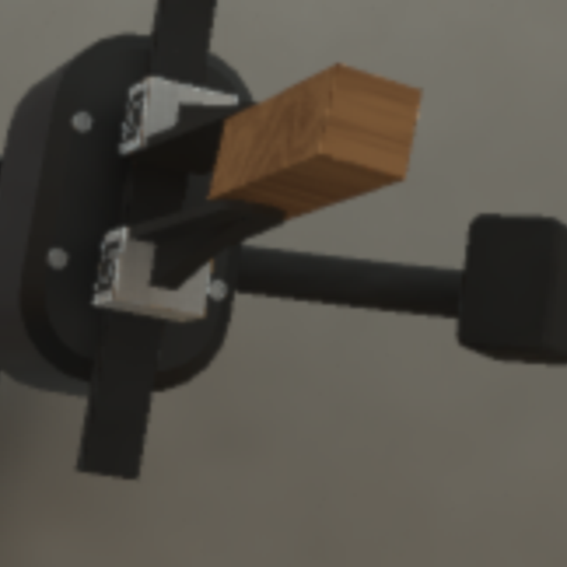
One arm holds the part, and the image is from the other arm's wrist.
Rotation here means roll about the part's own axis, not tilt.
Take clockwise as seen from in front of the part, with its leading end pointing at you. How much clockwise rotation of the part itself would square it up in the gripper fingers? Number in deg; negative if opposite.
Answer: -4

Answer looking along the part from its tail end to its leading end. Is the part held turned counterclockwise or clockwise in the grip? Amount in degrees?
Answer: 4 degrees counterclockwise
